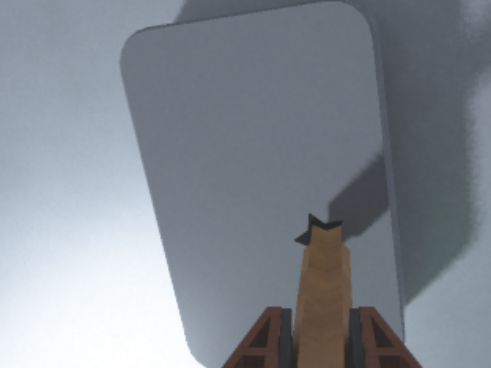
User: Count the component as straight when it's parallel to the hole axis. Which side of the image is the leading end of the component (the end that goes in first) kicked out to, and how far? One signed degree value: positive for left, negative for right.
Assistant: 7°
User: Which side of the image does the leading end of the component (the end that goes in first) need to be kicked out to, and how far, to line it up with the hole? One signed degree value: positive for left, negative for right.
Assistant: -7°
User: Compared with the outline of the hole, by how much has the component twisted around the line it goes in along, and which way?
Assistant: Anticlockwise, 10°.
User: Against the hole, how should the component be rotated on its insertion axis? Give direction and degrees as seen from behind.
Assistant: Clockwise 10°
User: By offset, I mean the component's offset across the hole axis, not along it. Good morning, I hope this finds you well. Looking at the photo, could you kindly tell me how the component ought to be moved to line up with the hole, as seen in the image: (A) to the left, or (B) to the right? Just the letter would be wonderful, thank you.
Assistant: A
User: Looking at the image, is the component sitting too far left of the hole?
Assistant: No
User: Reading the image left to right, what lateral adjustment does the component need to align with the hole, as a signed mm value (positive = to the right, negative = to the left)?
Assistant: -1.7 mm
